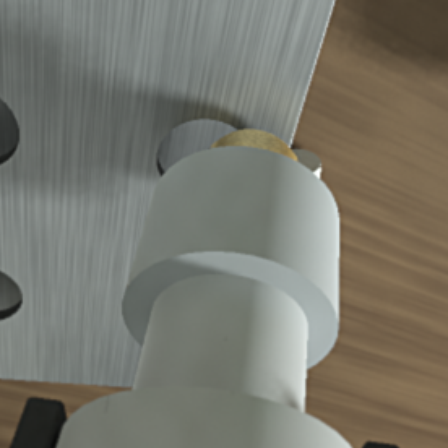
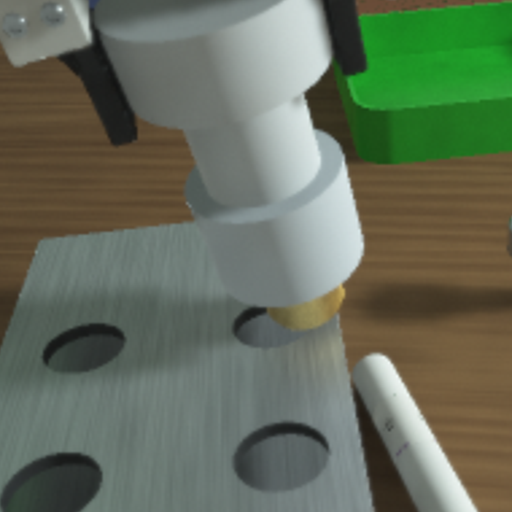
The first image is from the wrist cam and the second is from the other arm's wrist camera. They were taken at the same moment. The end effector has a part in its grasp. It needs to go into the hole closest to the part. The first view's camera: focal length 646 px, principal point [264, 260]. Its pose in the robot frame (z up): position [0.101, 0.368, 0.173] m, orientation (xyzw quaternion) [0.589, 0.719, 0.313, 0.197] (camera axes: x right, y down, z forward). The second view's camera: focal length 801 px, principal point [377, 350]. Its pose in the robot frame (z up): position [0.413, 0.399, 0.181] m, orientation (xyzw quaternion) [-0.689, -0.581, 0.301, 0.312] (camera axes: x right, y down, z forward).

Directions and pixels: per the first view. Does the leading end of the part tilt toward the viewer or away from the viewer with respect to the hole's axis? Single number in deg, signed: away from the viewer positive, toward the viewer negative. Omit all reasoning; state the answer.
-5
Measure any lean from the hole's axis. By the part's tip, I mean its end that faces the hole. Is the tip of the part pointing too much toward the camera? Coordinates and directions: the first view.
Yes
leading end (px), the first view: [252, 164]
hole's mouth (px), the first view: [205, 161]
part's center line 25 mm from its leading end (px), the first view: [242, 231]
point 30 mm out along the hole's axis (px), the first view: [207, 234]
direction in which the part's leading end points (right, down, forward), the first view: [0.08, -0.74, 0.66]
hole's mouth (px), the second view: [272, 323]
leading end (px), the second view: [307, 305]
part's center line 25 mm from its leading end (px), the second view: [288, 247]
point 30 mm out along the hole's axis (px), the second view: [258, 244]
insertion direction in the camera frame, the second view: [0.05, 0.78, 0.62]
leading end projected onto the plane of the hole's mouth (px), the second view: [308, 312]
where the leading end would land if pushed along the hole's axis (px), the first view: [251, 157]
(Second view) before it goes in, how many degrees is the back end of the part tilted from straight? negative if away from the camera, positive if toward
+7°
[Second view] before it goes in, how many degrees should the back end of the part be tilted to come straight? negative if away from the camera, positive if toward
-7°
